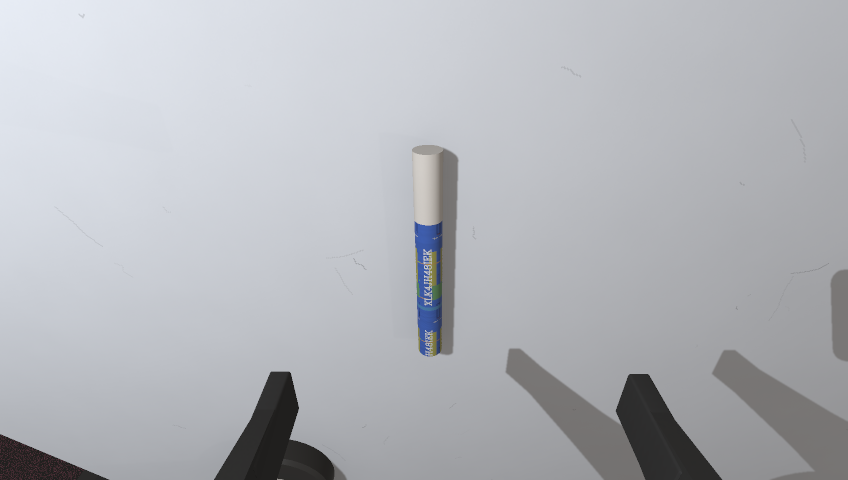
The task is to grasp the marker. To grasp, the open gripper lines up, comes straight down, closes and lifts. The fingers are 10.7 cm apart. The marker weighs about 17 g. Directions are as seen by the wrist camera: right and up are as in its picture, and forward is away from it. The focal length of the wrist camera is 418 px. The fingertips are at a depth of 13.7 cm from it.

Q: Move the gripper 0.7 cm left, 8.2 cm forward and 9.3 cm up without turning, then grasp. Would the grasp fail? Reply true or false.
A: false
